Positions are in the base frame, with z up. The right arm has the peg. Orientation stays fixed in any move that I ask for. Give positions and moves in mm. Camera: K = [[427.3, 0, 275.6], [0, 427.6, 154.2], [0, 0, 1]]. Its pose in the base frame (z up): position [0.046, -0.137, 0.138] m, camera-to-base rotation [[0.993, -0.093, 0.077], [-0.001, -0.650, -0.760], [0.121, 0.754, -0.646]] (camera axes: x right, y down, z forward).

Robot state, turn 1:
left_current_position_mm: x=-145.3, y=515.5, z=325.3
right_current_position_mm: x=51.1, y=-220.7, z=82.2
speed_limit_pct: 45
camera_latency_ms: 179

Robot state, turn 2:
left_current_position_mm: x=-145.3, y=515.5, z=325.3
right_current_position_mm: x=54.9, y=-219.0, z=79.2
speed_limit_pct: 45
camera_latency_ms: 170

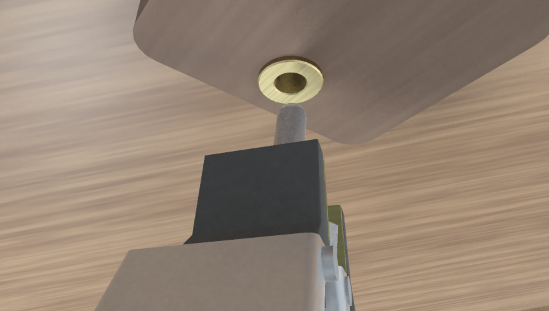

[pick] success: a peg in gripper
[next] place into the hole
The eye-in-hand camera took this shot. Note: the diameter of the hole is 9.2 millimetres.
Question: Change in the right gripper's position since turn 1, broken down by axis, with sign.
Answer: x=3.8, y=1.7, z=-3.0

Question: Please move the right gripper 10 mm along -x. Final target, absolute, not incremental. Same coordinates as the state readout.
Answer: x=44.9, y=-219.0, z=79.2

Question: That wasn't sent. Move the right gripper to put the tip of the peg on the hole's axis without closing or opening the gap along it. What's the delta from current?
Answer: x=-0.4, y=-2.8, z=-0.5
